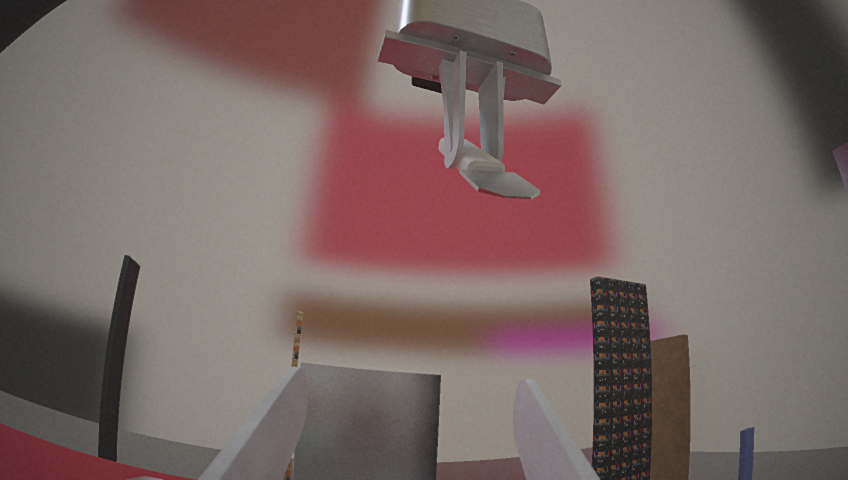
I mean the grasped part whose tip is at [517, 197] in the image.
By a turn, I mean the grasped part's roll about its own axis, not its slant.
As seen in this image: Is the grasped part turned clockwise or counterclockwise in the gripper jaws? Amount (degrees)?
8° counterclockwise
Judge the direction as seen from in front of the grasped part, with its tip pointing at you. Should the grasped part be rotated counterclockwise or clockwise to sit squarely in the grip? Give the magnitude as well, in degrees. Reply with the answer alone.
8° clockwise
